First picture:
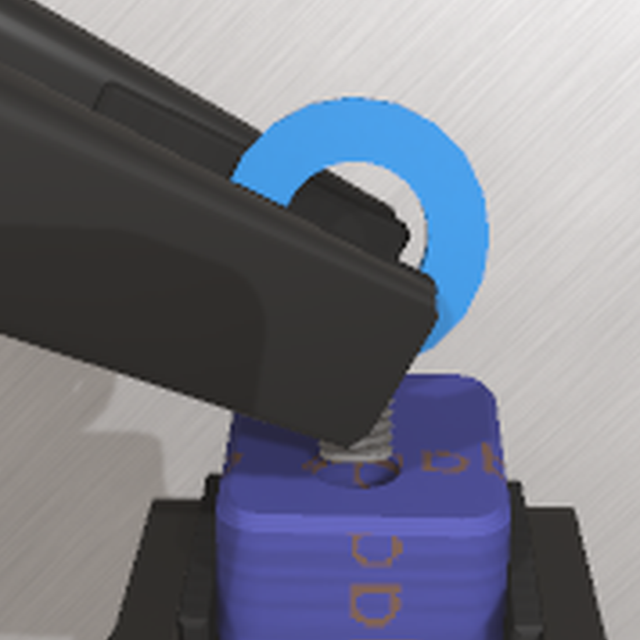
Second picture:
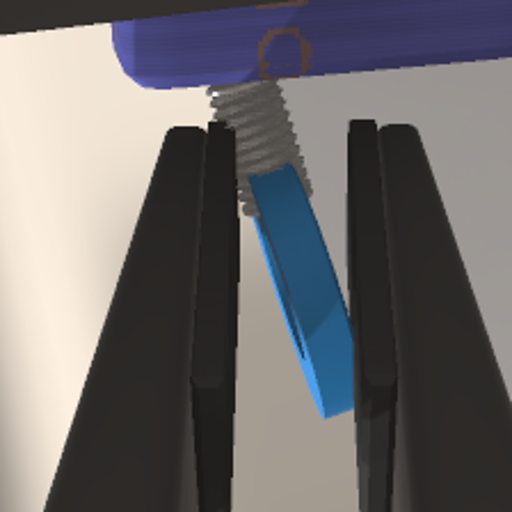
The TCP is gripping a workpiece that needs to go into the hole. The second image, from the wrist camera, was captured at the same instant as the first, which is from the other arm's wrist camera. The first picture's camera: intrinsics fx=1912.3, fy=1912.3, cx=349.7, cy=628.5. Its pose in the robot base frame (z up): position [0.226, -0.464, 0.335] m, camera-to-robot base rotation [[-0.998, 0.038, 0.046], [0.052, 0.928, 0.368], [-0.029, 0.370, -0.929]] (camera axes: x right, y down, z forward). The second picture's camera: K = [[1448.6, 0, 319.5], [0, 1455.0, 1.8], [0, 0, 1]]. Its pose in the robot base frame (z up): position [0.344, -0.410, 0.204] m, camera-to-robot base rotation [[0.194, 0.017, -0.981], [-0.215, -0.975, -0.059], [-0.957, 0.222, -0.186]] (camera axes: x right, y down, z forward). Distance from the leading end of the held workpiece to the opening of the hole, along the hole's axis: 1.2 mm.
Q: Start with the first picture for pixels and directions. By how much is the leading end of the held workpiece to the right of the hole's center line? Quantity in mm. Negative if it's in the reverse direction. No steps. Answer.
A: 0.0
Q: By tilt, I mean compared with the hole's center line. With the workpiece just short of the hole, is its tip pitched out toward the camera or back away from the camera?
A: Out toward the camera
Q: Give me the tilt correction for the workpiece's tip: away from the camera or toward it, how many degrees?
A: Away from the camera, 13°
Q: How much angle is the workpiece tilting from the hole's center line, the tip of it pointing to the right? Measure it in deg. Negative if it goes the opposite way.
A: +2
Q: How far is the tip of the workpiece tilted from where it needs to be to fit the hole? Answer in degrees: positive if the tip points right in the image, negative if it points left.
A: +2°
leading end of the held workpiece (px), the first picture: [355, 455]
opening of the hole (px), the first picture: [356, 469]
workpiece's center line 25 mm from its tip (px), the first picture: [353, 127]
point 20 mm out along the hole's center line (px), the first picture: [361, 223]
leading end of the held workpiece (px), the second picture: [240, 79]
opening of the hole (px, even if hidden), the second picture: [241, 63]
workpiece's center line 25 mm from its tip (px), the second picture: [332, 377]
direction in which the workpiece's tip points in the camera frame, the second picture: [-0.29, -0.95, -0.11]
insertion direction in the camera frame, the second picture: [-0.06, -0.99, -0.10]
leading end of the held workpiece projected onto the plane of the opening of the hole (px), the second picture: [239, 63]
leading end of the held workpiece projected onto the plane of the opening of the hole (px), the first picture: [355, 469]
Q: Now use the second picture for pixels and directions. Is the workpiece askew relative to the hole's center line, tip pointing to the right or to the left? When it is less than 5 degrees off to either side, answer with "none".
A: left
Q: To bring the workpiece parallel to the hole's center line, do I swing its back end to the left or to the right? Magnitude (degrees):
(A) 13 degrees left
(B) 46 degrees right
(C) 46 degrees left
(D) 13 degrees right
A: A
